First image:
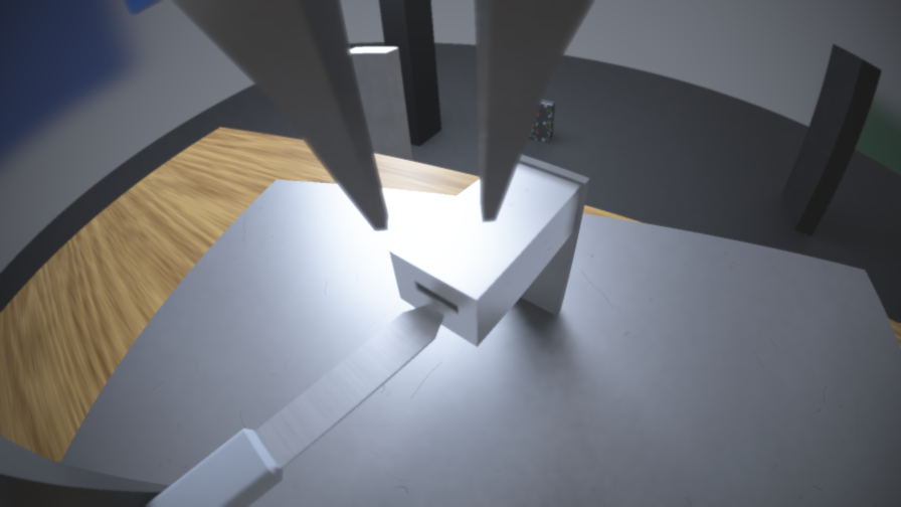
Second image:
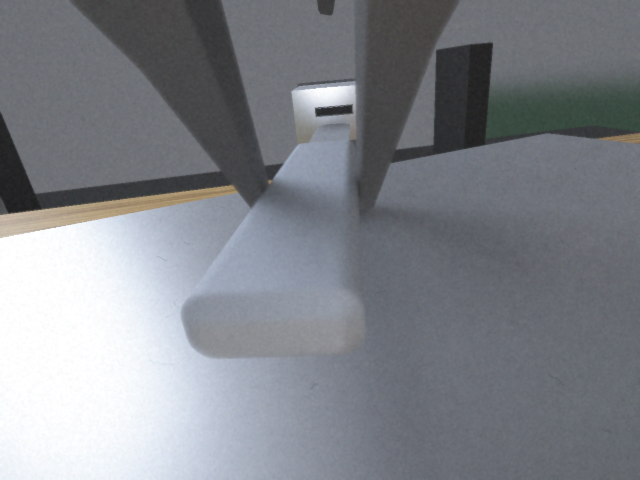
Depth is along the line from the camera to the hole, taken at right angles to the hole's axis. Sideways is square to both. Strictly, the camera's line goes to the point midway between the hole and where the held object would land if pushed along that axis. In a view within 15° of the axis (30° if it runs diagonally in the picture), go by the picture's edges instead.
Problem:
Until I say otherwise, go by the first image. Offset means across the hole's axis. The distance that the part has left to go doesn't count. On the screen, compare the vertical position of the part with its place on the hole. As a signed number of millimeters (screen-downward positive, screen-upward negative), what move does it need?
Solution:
-3.0 mm
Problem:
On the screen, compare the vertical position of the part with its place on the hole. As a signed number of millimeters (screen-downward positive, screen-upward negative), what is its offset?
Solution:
+3.0 mm
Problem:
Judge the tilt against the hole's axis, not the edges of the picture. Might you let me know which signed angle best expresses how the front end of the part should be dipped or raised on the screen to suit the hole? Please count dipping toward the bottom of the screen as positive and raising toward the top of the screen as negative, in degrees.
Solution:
-3°
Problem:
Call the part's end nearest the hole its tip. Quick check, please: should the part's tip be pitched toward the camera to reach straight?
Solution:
No
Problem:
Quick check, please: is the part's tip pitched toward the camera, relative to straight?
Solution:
Yes
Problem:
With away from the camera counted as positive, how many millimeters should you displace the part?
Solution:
-5.4 mm
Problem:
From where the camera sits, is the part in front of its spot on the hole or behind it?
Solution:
behind
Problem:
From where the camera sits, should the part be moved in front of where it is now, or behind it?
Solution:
in front
